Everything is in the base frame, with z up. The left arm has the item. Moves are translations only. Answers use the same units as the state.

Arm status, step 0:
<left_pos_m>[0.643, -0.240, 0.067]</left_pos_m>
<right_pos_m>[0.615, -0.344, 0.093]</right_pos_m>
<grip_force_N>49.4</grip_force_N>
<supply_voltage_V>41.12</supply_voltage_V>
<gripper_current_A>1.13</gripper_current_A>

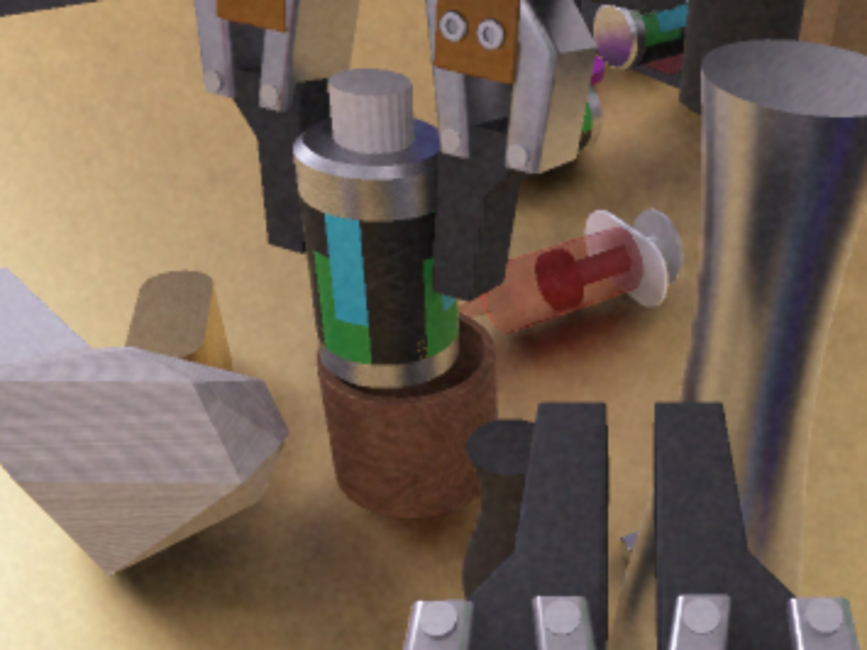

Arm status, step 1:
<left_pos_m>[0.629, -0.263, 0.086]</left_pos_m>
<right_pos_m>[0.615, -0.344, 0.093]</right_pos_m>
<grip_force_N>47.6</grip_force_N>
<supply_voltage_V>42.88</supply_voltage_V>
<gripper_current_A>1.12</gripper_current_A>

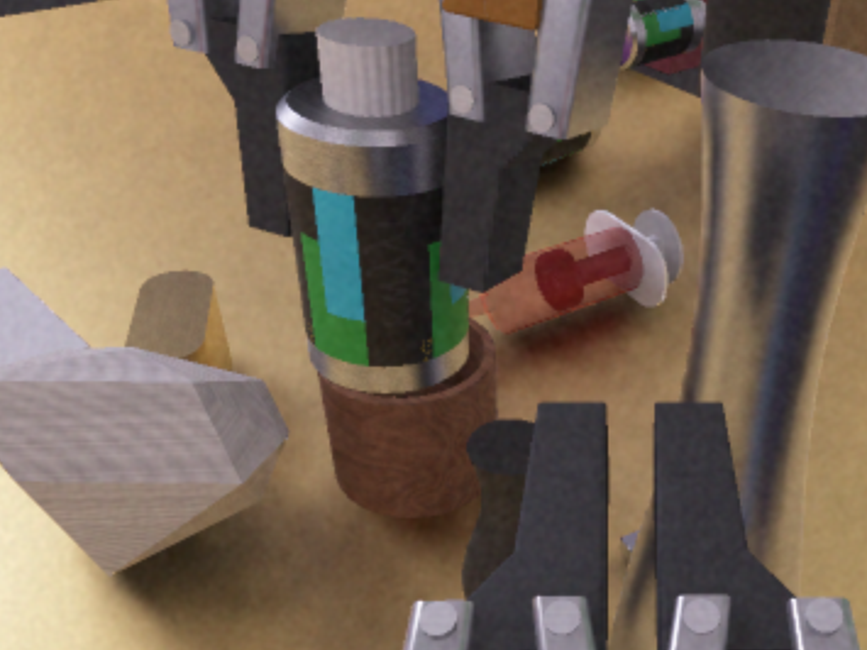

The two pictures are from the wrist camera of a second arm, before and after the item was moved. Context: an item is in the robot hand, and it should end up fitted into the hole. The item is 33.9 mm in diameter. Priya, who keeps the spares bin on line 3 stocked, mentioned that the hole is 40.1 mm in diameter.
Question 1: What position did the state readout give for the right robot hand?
[0.615, -0.344, 0.093]

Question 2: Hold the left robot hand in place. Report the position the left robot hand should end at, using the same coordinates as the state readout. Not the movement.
[0.629, -0.263, 0.086]
